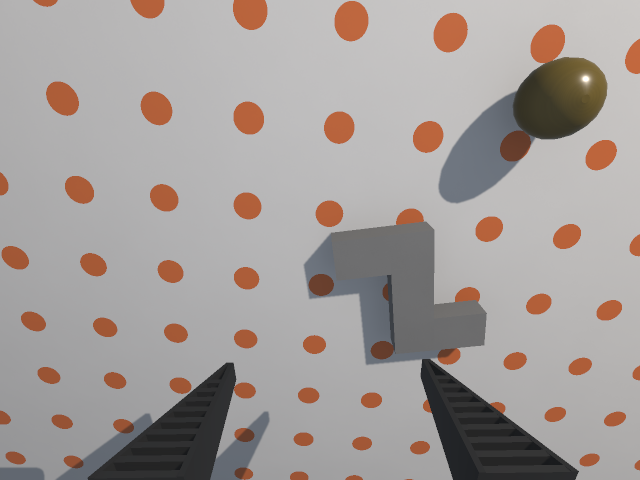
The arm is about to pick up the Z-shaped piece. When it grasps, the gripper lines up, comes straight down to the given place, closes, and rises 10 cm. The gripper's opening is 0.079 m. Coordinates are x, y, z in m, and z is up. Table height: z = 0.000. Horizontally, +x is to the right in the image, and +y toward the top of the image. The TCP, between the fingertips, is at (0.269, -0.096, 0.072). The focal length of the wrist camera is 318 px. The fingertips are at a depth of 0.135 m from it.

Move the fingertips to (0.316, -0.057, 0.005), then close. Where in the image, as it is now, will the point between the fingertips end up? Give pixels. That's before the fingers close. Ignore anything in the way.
(407, 230)

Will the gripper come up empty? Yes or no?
Yes

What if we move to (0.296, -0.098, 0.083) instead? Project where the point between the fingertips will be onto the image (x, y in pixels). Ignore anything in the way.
(396, 396)

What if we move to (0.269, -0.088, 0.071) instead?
(327, 353)

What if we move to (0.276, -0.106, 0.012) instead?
(337, 309)

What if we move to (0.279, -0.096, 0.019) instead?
(342, 300)

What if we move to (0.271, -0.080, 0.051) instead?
(331, 310)

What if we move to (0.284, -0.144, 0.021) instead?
(349, 368)

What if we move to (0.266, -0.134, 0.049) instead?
(321, 392)

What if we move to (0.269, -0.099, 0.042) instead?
(326, 330)
